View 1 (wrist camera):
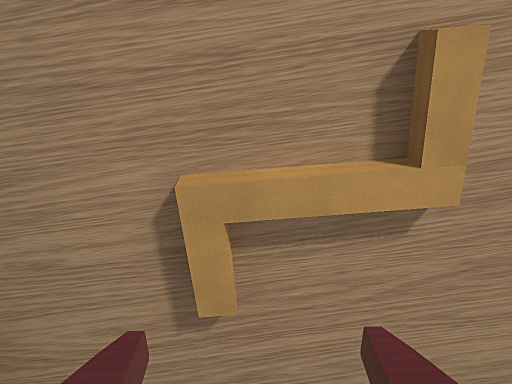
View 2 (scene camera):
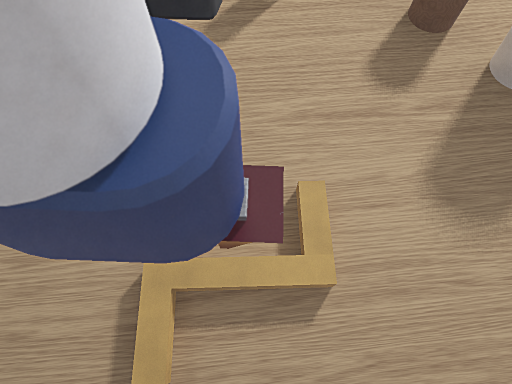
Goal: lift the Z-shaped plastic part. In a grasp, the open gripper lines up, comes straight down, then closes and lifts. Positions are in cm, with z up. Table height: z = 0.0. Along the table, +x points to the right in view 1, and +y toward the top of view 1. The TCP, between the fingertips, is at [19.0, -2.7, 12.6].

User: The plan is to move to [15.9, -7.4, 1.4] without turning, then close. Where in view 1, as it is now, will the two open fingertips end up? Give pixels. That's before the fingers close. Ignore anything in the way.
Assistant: [156, 259] and [257, 257]

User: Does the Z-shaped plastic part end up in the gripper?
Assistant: Yes.
